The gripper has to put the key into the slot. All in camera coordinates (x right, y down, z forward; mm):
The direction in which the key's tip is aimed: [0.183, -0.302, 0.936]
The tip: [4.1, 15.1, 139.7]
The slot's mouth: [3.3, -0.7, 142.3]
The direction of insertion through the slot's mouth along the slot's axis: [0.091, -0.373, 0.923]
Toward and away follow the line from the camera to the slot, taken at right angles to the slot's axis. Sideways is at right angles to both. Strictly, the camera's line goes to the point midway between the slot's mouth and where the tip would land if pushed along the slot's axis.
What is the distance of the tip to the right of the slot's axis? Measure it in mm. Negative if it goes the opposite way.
3.4
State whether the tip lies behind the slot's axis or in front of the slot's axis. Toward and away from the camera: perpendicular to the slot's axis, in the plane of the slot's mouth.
behind
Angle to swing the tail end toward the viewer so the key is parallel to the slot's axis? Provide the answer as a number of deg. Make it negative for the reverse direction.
-3
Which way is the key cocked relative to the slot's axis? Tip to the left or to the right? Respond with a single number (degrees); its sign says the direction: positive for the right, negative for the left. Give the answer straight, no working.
6
